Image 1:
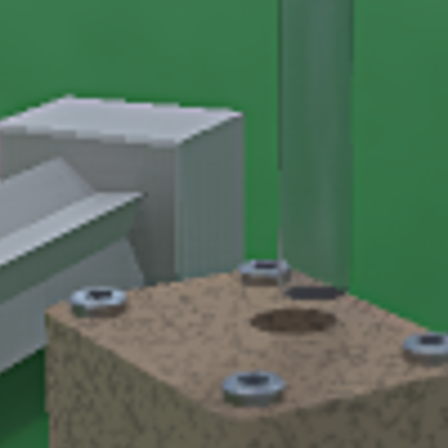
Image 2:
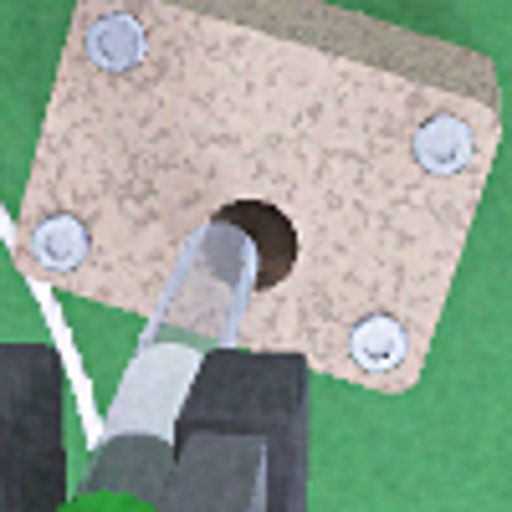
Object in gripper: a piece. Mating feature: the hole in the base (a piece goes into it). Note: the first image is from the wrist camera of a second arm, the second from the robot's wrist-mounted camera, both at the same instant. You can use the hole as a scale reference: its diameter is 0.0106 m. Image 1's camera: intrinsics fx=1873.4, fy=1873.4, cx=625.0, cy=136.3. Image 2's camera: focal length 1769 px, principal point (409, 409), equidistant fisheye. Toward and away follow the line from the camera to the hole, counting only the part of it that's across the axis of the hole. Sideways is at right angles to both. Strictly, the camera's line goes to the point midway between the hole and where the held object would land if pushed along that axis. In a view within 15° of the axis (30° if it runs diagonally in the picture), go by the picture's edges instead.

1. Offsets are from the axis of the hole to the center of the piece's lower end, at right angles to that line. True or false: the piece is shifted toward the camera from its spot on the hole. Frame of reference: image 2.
False
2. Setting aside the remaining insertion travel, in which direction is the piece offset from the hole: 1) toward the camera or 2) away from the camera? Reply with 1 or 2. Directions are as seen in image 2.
2
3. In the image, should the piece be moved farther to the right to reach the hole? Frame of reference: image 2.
Yes
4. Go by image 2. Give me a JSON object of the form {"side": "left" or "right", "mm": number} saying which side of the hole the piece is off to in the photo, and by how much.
{"side": "left", "mm": 2.3}
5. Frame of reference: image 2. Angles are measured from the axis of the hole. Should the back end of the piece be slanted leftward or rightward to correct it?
It should be slanted leftward.
